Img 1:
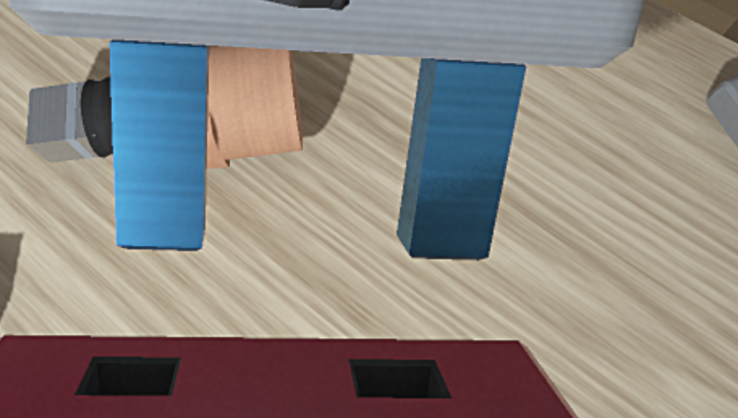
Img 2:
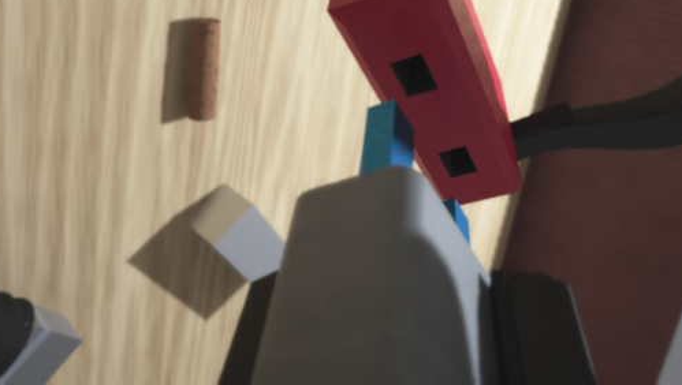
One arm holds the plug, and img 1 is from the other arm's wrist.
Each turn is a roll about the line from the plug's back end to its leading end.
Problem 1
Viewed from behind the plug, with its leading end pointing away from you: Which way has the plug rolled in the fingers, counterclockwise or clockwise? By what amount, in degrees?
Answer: counterclockwise, 24 deg

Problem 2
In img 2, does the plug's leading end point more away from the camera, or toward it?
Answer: away
